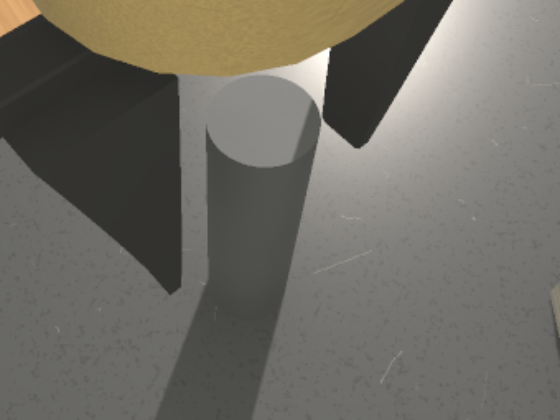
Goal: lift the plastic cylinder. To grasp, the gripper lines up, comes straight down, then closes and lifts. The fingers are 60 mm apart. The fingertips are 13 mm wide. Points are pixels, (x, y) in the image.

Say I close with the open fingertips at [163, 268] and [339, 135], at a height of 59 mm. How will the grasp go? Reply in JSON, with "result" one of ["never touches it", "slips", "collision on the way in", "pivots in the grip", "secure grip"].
{"result": "secure grip"}
